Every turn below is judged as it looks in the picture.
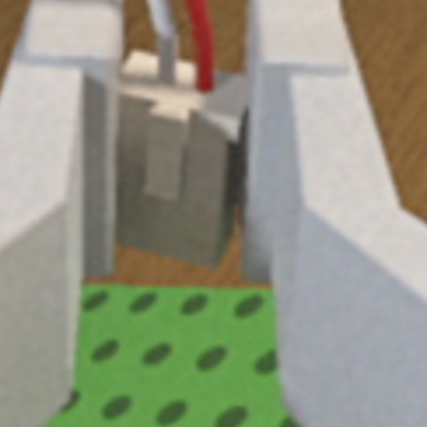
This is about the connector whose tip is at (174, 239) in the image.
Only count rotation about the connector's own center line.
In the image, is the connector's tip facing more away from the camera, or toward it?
away
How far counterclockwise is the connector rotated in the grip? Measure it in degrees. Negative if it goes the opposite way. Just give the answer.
-18.0
